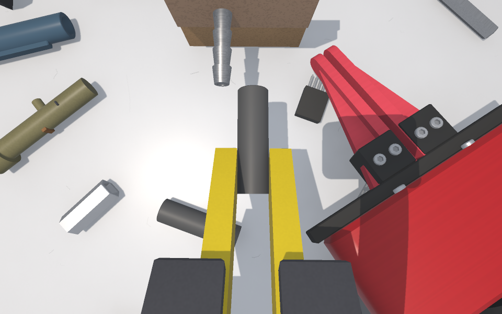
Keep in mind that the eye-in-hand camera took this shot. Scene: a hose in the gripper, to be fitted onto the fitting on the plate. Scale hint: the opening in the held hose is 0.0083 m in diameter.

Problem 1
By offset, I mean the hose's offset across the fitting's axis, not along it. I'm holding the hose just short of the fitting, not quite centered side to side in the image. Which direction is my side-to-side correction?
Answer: Leftward.

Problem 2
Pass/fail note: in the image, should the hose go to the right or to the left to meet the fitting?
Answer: To the left

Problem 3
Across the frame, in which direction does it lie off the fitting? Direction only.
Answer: right

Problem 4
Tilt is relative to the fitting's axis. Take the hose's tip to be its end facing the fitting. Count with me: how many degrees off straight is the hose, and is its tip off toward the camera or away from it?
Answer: 5 degrees, away from the camera.

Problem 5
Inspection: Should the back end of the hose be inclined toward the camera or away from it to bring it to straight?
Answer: The back end should be inclined 5° away from the camera.
